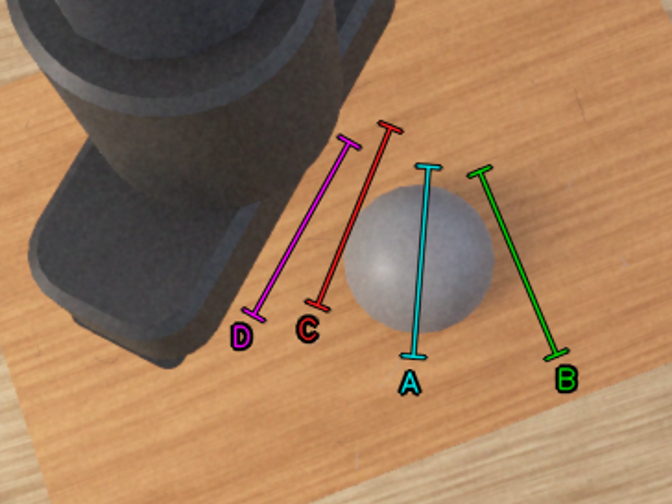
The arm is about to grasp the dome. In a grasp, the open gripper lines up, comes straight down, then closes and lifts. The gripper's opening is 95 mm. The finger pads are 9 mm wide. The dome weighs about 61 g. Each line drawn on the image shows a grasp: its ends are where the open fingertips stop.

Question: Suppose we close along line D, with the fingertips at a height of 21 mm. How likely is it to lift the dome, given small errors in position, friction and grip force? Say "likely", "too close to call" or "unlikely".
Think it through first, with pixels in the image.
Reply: Open fingertips: (253, 315) and (349, 142)
Way in: clear.
Between the pads: nothing. They close 20 mm to the side of it.
Answer: unlikely
